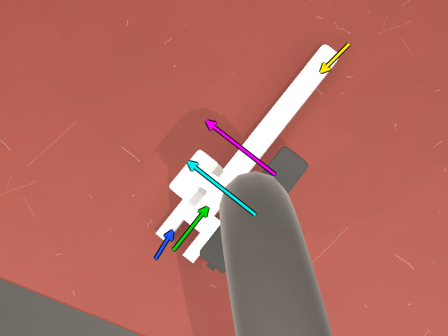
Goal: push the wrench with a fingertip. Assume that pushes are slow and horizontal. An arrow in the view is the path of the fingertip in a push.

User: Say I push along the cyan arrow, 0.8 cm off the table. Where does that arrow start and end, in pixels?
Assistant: From (254, 214) to (189, 162)

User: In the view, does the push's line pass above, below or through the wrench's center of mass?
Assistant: Below it

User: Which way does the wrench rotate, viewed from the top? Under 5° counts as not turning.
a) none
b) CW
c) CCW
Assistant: b
